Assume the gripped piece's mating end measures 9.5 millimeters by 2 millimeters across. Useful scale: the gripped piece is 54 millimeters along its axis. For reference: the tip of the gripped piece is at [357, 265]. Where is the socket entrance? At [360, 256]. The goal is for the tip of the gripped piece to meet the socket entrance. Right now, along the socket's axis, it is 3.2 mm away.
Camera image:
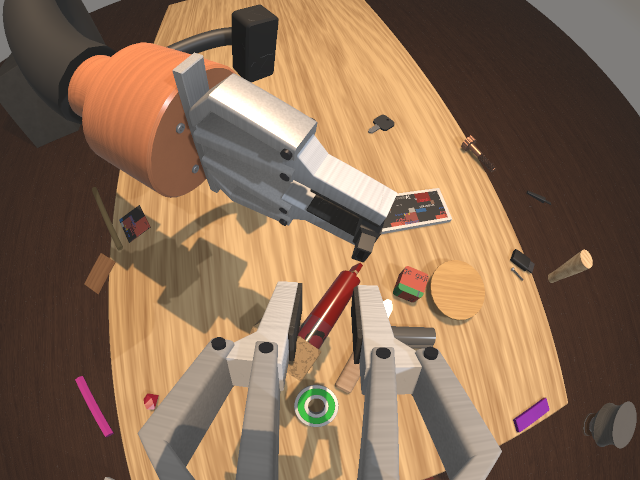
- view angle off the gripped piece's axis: 68.0 deg
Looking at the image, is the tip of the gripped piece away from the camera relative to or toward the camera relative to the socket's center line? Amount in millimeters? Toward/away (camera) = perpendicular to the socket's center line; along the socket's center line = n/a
away, 4 mm
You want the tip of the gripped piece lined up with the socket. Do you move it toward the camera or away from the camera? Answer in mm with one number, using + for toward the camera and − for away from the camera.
4
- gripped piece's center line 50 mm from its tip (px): [291, 362]
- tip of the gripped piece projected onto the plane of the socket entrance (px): [359, 259]
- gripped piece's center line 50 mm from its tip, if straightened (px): [322, 377]
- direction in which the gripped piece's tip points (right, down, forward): [0.55, -0.74, 0.37]
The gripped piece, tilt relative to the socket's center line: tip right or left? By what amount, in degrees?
right, 15.6 deg
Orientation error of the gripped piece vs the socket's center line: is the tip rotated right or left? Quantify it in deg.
right, 15.6 deg
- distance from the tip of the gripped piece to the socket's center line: 4 mm
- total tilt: 15.8 deg
